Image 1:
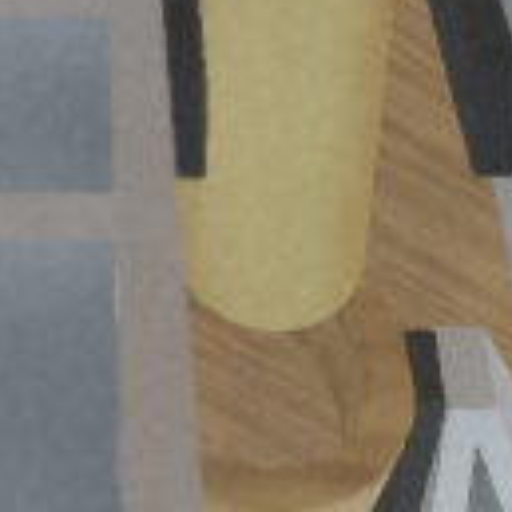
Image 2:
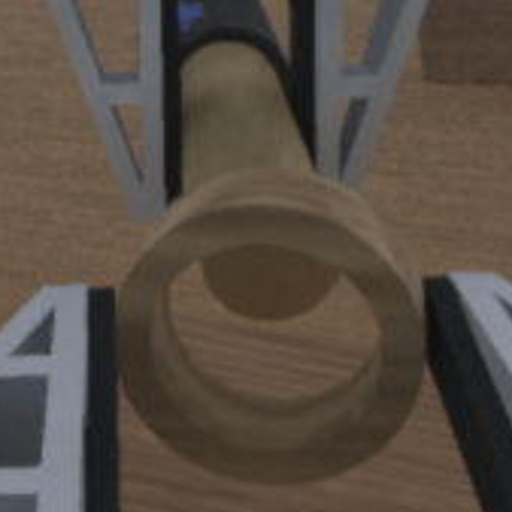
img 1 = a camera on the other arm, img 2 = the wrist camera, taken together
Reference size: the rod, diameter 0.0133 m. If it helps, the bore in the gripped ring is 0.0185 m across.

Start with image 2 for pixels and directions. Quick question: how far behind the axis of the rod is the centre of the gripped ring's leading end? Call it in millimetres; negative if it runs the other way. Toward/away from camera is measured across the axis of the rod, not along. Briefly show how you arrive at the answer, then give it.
Image 2: leading end at (275, 303), rod at (271, 257)
Image 1: leading end at (251, 347), rod at (269, 245)
Let g be the gap along the axis, d the offset away from image 2's camera, and s the offset to the right in image 2
s ≈ -0.7 mm
In image 2 it looks 3.9 mm out along the axis: 0.42 g + 0.91 d + 0.01 s = 3.9
In image 1 it looks 7.2 mm out along the axis: 0.57 g - 0.82 d + 0.07 s = 7.2
Solving: g = 11.4 mm, d = -0.9 mm
Answer: -0.9

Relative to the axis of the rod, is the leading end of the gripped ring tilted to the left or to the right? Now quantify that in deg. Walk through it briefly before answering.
Leading end at (275, 303)
10 mm back along its center line: (263, 357)
If it were straight, that would be at (289, 358)
The difference has a component of 25.3 px to the left
At about 12.64 px/mm, that's 25.3 / 12.64 = 2.0 mm
Its rear end leans asin(2.0 / 10) = 12° that way, so its leading end points to the right
Answer: right, 12 degrees

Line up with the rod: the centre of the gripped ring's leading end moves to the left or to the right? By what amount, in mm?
right, 0.7 mm
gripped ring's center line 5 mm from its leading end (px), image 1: (234, 385)
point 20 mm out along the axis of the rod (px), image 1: (258, 402)
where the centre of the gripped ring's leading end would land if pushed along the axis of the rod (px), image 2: (261, 250)
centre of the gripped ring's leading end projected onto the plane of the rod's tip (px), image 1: (256, 255)
